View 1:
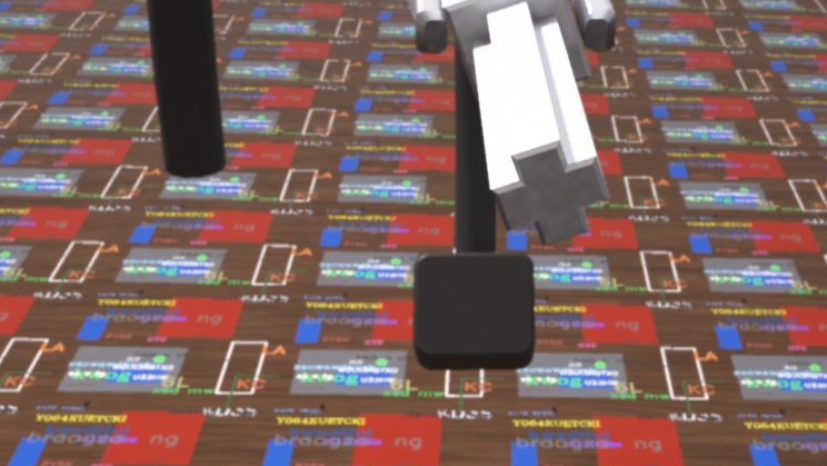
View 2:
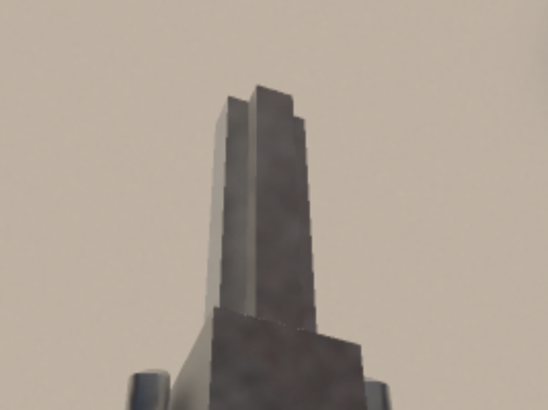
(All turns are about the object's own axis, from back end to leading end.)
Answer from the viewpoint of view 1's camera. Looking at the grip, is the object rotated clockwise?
No

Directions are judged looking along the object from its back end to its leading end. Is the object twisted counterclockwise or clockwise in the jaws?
Clockwise

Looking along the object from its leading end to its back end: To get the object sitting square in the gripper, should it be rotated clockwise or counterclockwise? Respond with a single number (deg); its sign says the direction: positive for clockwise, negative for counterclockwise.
18
